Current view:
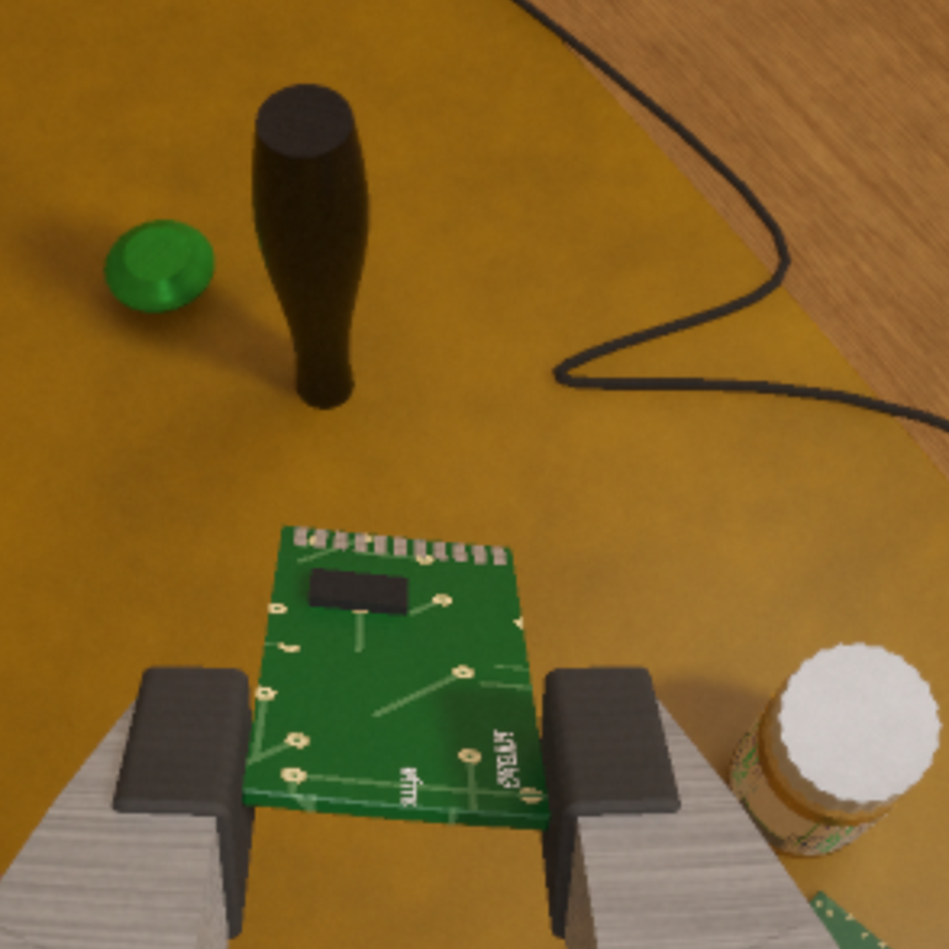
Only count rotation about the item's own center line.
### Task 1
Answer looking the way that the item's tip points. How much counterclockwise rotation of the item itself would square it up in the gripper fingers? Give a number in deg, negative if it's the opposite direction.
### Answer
7
